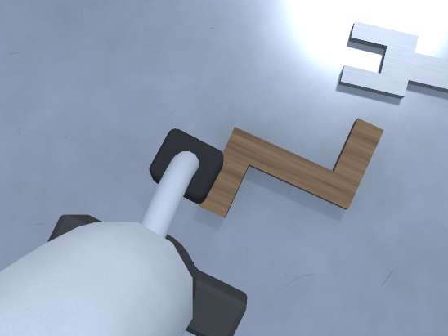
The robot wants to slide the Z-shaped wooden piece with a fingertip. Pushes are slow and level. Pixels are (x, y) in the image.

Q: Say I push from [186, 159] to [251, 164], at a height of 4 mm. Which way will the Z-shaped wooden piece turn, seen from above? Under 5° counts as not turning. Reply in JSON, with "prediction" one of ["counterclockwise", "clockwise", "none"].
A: {"prediction": "none"}
